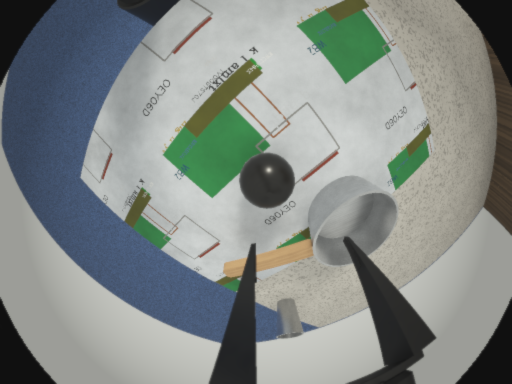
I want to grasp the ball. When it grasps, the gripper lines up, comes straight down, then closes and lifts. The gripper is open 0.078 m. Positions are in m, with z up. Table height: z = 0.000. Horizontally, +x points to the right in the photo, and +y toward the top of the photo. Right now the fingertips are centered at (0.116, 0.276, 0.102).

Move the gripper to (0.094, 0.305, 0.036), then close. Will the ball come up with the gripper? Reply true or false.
true

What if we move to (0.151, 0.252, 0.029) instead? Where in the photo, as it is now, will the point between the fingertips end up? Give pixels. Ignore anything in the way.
(313, 213)

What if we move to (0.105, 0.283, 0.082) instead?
(287, 222)

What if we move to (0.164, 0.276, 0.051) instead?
(332, 207)

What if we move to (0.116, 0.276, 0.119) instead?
(307, 259)

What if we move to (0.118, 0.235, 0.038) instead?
(287, 229)

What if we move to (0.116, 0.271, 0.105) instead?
(302, 250)

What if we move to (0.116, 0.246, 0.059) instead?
(290, 234)

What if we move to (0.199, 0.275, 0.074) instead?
(366, 218)
